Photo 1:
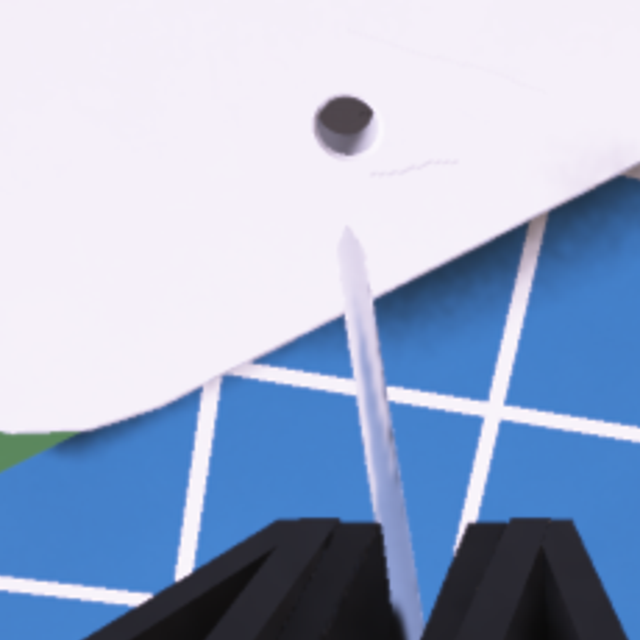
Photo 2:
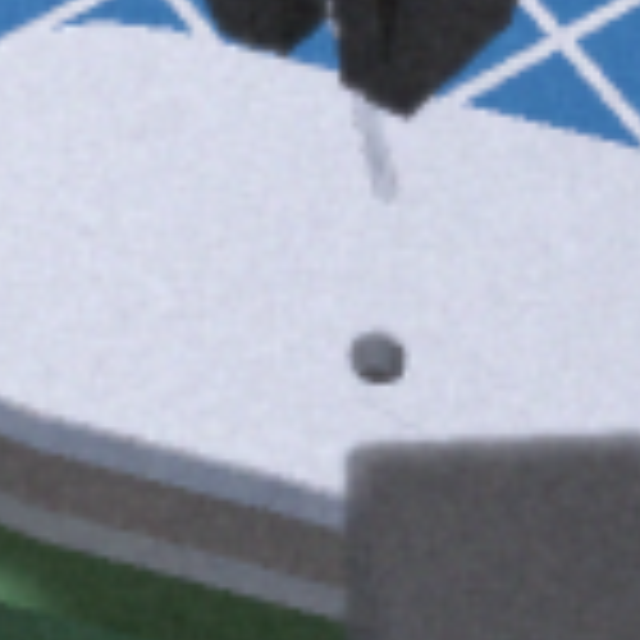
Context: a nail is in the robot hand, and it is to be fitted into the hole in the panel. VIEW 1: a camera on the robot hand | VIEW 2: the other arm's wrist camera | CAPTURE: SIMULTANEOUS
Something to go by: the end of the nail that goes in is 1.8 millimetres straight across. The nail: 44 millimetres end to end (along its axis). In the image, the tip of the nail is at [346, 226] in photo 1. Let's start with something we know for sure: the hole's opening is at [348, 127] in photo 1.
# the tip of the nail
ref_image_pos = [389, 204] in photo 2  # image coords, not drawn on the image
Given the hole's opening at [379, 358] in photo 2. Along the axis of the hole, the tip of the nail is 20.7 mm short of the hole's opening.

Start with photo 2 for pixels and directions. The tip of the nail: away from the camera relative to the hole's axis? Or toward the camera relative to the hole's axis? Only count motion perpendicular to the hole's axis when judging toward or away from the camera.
Away
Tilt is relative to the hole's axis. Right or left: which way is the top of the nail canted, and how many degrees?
Left, 7.8 degrees
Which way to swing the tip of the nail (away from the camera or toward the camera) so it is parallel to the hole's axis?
Toward
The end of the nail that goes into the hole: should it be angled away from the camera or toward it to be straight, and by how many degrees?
Toward the camera, 14.1°
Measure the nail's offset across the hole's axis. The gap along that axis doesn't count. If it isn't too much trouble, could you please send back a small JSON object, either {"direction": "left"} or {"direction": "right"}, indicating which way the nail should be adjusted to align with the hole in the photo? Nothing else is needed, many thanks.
{"direction": "right"}
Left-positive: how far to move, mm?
-1.0 mm
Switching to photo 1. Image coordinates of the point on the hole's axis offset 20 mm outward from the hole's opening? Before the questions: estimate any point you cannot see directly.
[365, 222]
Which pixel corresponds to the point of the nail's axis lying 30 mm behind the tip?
[396, 552]
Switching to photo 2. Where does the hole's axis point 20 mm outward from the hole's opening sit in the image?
[400, 219]
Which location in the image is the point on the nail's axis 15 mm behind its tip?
[370, 130]
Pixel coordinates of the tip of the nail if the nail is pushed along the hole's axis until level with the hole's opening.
[368, 349]
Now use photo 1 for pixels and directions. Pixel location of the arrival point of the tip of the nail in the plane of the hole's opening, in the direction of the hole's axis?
[331, 127]
